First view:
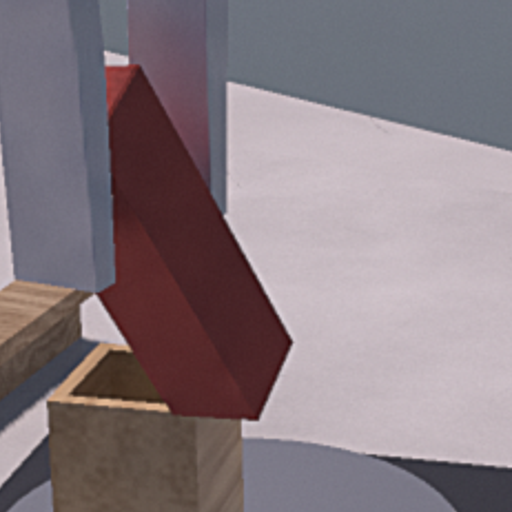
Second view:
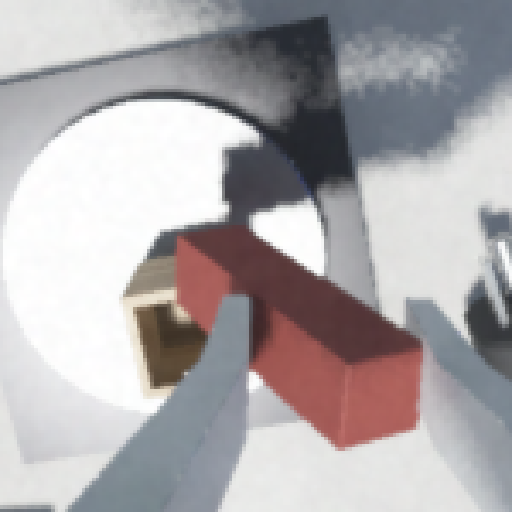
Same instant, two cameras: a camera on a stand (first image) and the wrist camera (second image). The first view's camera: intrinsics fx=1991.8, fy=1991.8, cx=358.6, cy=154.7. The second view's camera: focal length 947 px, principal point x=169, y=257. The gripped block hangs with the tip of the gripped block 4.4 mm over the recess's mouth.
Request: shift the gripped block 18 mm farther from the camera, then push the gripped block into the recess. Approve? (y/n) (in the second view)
No. Swing the gripped block's back end 31° left, pivoting on its tip. Turn it 12° counterclockwise, as seen from its back end. Then make that move, and guide it straight in.
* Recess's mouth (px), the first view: x=145, y=376
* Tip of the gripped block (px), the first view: x=234, y=380
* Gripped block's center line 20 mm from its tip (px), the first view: x=179, y=288
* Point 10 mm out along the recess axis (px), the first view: x=143, y=314
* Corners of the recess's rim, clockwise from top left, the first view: x=109, y=349, x=221, y=358, x=185, y=406, x=66, y=395
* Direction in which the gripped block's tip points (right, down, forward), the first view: [0.33, 0.70, 0.63]
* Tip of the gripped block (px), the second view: x=208, y=263
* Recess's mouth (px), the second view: x=185, y=341
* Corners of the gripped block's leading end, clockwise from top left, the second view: x=176, y=233, x=242, y=223, x=239, y=290, x=174, y=302
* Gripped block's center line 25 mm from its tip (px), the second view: x=276, y=315
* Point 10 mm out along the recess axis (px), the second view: x=181, y=359
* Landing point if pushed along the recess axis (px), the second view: x=209, y=257
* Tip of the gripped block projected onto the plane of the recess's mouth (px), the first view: x=235, y=408
